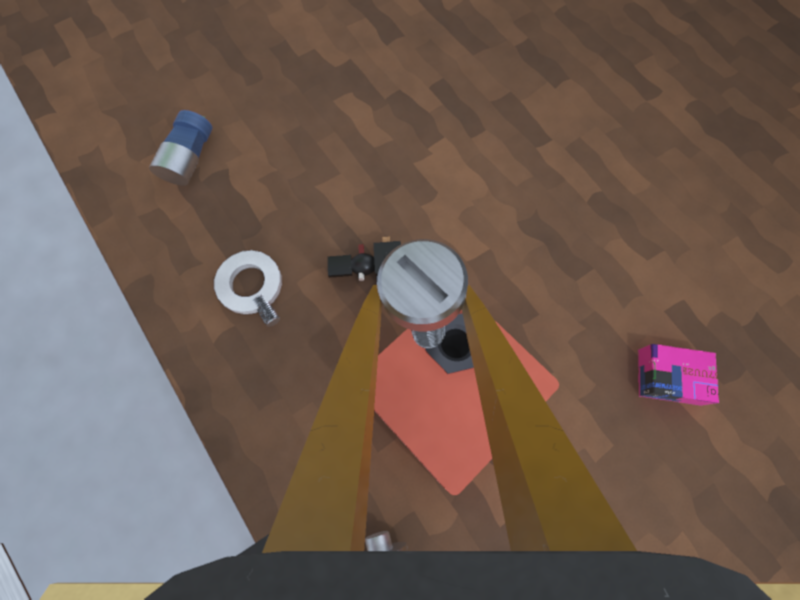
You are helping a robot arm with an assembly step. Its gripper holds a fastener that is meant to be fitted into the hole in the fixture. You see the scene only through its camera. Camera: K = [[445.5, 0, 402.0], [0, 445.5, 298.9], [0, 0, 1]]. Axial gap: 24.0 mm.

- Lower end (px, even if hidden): (428, 332)
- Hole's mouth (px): (456, 342)
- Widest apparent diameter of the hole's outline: 31 px
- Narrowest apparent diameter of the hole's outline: 30 px
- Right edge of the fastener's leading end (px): (443, 332)
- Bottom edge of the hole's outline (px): (457, 357)
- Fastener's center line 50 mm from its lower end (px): (424, 300)
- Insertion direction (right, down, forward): [0.00, 0.32, 0.95]
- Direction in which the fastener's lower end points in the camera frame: [0.08, 0.31, 0.95]
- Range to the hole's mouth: 24.3 cm
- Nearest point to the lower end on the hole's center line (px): (462, 331)

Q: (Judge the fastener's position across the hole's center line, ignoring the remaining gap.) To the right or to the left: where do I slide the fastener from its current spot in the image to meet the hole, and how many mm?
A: To the right, 16.5 mm

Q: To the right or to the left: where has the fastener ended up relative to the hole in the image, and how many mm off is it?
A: To the left, 16.5 mm

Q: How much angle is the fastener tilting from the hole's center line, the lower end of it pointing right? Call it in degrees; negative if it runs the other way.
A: 5

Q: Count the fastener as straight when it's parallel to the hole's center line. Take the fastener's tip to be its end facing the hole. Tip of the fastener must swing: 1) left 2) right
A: 1
